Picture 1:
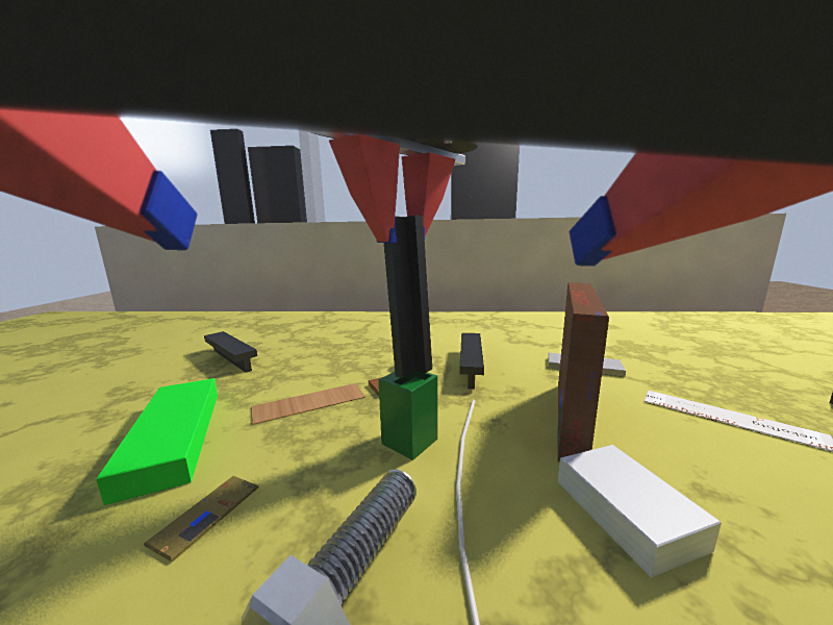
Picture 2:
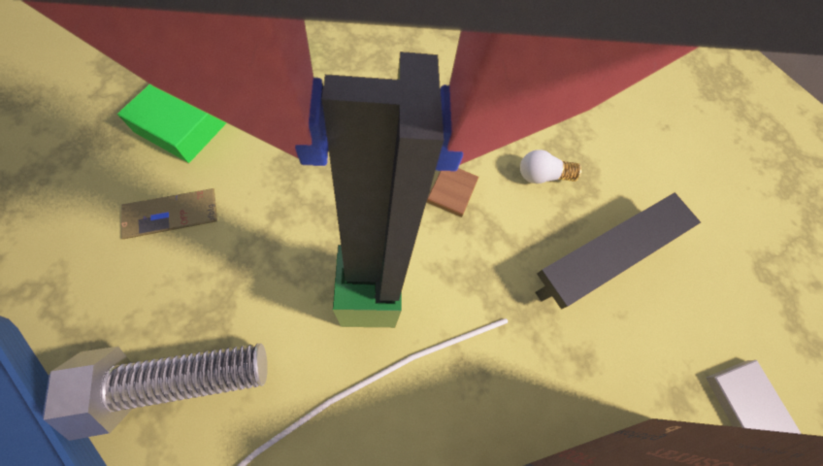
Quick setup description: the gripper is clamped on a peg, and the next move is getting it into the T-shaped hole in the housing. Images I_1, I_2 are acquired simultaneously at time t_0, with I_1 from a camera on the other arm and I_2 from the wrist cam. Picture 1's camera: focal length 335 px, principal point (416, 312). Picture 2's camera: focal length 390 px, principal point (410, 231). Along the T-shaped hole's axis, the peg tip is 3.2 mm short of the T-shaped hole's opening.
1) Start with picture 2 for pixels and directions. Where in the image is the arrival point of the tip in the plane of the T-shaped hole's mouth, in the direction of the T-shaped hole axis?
(372, 276)

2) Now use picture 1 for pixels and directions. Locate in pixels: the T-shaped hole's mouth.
(408, 377)

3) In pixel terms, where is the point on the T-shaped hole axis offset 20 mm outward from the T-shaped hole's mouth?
(407, 349)

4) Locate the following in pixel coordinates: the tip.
(409, 371)

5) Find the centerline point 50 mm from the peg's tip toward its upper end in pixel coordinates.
(403, 298)

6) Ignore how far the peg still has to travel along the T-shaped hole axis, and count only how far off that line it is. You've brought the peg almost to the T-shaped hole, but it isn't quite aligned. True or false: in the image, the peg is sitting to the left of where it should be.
False

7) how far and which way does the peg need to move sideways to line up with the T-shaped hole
1.0 mm left

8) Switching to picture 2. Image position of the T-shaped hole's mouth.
(368, 276)

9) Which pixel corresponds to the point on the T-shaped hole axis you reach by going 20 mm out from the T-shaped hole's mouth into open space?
(368, 262)

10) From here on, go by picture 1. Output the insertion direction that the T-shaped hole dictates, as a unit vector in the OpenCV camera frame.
[0.02, 0.97, 0.25]

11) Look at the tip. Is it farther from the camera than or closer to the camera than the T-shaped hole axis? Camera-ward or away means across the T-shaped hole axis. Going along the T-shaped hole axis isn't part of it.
farther

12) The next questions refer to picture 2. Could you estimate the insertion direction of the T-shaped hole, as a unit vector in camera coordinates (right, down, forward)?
[-0.09, 0.37, 0.92]

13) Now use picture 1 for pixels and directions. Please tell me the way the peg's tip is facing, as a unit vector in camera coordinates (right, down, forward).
[0.07, 0.98, 0.19]

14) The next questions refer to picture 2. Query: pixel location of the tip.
(372, 274)

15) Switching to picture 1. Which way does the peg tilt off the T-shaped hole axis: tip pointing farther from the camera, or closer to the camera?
closer

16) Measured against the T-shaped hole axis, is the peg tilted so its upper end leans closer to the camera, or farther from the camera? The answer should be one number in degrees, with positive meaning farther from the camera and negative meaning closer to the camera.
3.6

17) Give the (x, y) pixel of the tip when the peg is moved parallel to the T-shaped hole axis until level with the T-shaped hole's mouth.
(409, 376)

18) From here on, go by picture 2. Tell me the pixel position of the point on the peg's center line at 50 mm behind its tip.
(375, 217)

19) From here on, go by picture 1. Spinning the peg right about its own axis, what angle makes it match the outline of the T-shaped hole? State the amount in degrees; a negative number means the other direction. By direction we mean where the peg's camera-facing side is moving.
-0.6

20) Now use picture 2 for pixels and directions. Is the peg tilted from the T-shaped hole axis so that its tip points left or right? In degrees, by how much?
left, 1.1 degrees

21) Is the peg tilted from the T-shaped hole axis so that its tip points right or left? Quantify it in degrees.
left, 1.1 degrees
